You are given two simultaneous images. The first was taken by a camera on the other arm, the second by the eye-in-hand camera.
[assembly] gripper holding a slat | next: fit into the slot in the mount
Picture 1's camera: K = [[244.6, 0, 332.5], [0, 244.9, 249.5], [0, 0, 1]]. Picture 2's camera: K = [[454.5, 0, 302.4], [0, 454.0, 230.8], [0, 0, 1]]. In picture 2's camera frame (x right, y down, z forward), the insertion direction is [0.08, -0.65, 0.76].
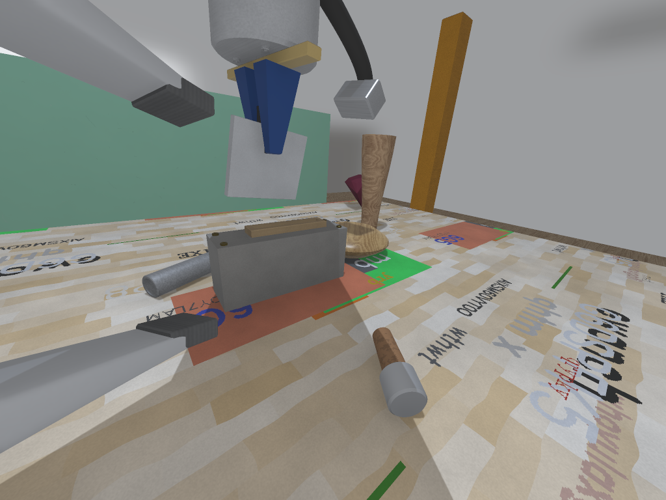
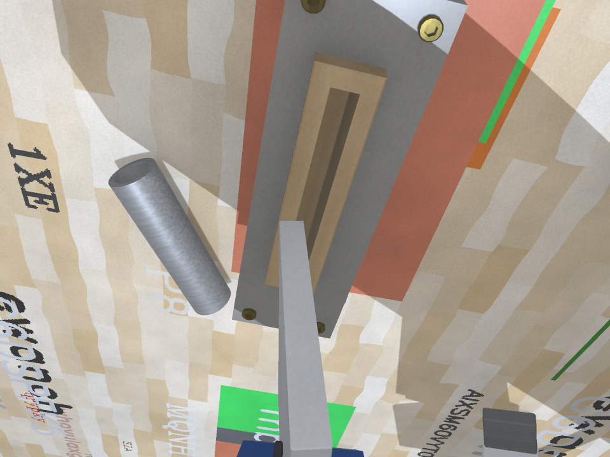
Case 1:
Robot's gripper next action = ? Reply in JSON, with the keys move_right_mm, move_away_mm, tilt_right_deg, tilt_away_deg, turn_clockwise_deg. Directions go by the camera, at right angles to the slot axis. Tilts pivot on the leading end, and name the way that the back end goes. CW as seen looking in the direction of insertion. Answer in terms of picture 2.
{"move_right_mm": 2.7, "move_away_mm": -20.3, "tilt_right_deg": -8, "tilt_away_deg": 7, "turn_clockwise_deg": 10}
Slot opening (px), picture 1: (288, 223)
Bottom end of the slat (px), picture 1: (263, 197)
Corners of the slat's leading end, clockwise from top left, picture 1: (224, 194), (291, 197), (295, 199), (227, 196)
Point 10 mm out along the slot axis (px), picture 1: (288, 211)
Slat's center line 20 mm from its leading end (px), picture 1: (267, 170)
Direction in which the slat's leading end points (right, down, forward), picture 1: [-0.24, 0.90, 0.37]
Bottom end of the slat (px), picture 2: (288, 321)
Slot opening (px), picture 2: (314, 201)
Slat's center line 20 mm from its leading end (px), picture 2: (293, 390)
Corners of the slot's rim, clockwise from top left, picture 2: (330, 87), (360, 94), (302, 282), (281, 278)
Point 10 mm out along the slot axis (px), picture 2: (311, 226)
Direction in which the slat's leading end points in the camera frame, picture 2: [-0.07, -0.56, 0.83]
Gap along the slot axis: 2.25 cm
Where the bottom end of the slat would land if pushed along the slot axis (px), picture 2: (297, 257)
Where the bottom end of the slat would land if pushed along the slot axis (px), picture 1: (264, 225)
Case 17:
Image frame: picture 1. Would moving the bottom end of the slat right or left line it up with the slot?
Right
